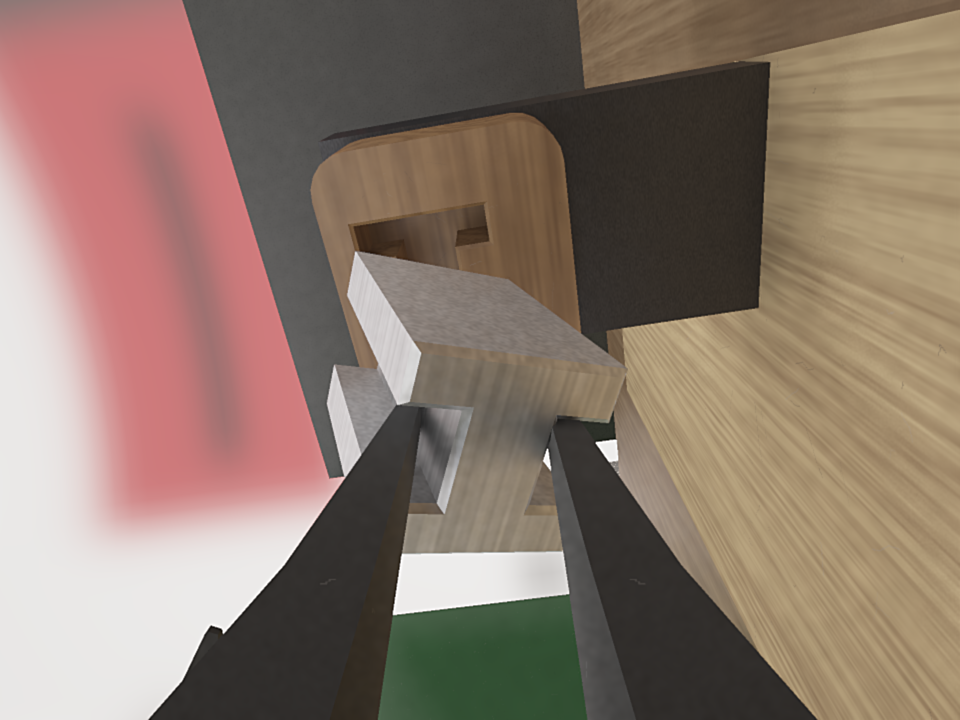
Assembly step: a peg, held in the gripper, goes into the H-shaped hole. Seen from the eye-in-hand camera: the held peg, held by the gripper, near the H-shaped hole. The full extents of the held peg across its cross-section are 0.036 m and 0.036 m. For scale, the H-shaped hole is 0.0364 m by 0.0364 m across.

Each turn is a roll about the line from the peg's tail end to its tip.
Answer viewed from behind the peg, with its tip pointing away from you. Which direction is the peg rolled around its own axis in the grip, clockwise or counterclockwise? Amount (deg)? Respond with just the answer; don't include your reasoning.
clockwise, 15°
